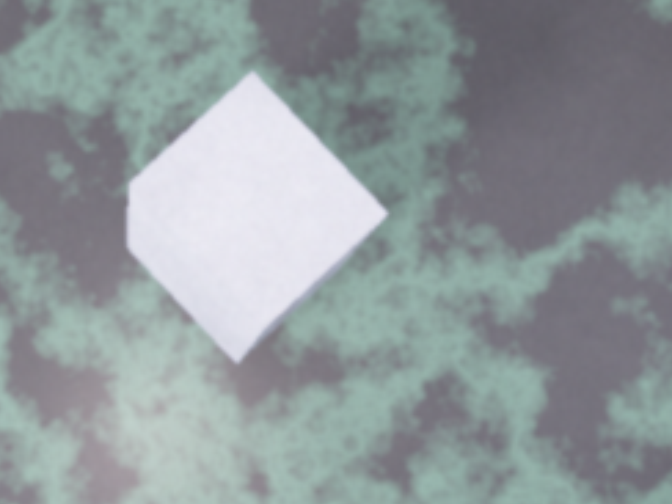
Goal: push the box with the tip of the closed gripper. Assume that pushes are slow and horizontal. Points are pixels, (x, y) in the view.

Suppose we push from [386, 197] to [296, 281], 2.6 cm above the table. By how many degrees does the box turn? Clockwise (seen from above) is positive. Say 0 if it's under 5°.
25
